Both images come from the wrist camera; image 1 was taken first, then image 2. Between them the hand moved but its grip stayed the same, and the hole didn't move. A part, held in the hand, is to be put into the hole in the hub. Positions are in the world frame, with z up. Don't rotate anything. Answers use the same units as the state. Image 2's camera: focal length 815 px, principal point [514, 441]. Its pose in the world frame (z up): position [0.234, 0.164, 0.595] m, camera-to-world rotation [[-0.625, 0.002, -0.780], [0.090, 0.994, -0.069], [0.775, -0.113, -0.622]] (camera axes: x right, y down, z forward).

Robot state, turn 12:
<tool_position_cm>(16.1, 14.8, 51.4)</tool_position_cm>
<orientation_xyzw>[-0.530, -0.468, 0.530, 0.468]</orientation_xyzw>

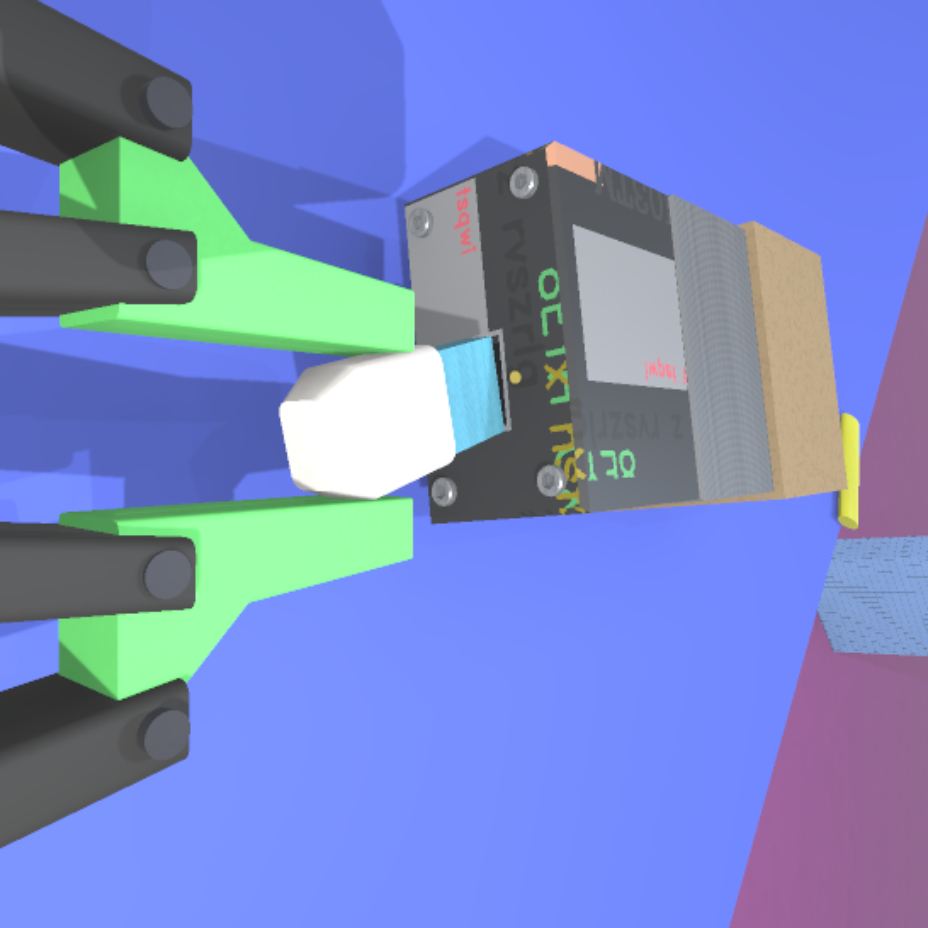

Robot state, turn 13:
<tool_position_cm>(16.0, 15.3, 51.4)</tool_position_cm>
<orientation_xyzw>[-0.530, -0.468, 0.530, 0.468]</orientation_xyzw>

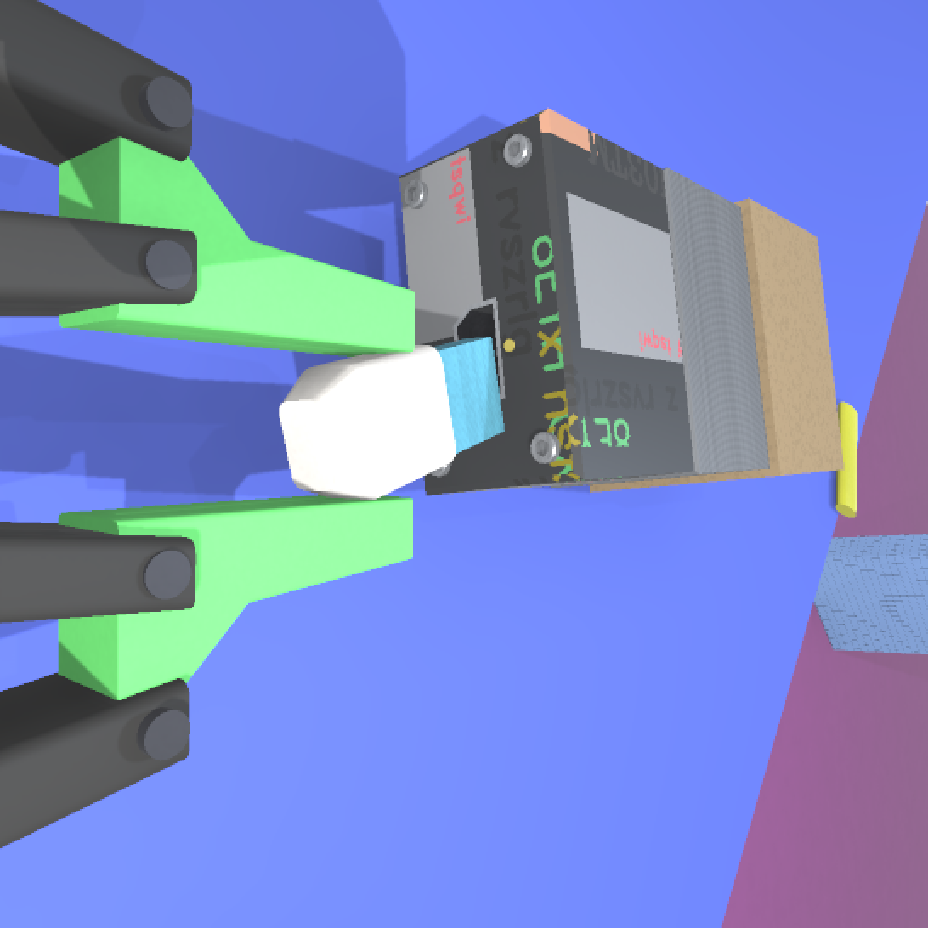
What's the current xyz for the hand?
(16.0, 15.3, 51.4)
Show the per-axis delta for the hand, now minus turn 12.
(-0.1, 0.5, 0.0)
